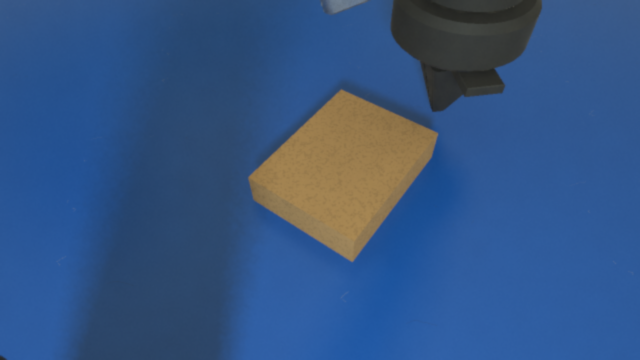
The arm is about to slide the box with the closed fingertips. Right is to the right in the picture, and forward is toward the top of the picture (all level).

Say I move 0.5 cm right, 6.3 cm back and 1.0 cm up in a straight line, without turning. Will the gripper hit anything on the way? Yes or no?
No
